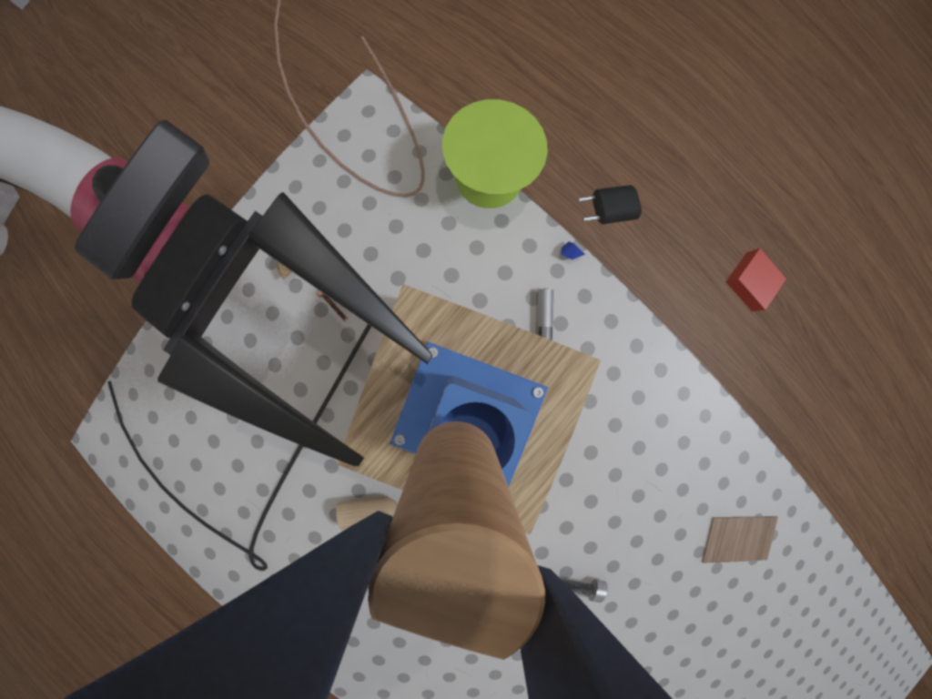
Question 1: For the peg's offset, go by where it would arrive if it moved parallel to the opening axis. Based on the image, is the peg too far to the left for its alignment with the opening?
Yes
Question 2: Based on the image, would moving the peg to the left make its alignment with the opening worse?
Yes
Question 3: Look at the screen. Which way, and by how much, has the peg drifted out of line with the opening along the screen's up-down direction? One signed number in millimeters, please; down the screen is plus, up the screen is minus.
+6.4 mm
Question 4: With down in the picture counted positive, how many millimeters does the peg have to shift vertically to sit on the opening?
-6.4 mm
